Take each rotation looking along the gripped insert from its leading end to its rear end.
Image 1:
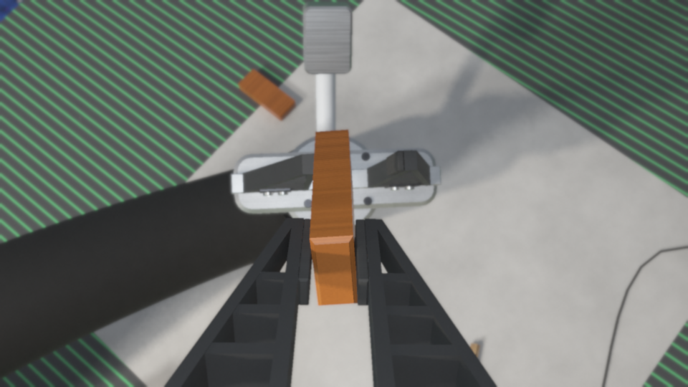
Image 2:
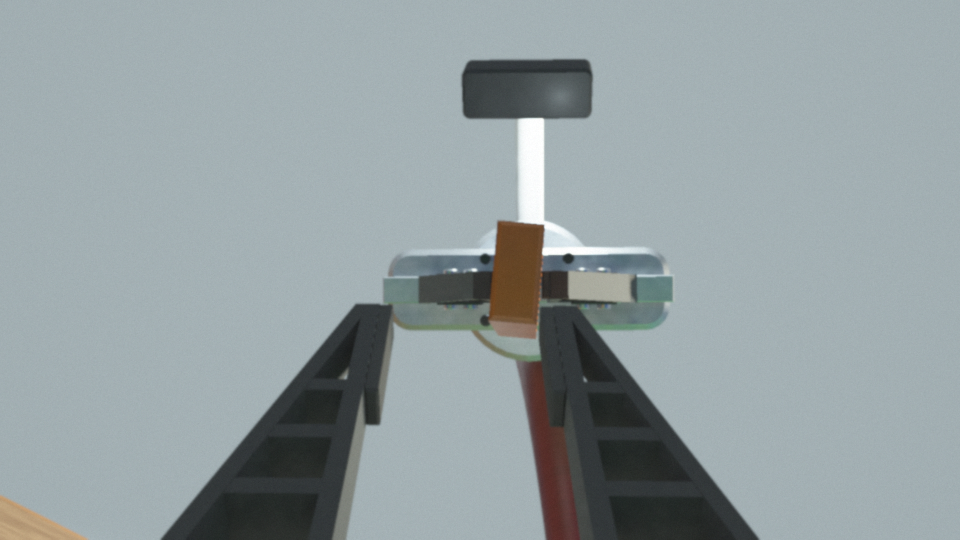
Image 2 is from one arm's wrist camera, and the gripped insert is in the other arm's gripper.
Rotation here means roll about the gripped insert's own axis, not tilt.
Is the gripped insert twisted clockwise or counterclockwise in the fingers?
clockwise
